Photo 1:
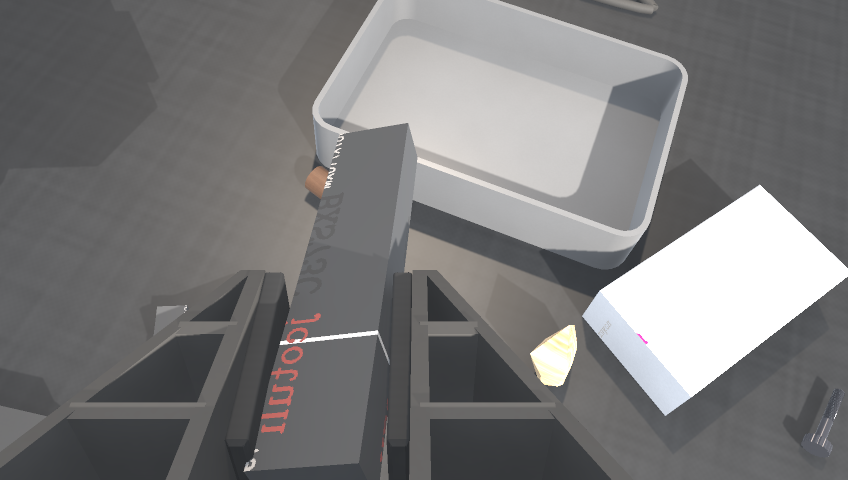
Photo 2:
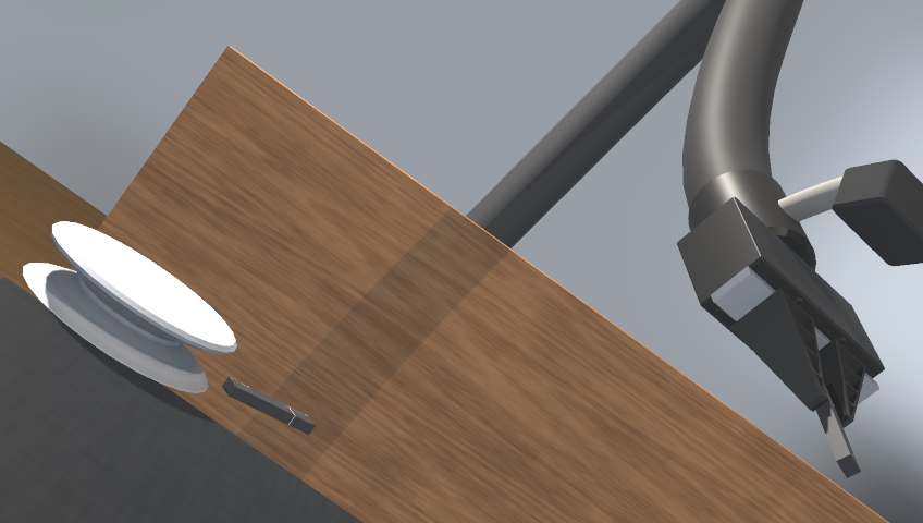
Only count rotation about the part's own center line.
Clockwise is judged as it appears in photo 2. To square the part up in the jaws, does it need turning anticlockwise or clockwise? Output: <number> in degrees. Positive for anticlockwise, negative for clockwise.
12.9
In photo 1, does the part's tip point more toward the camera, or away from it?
away
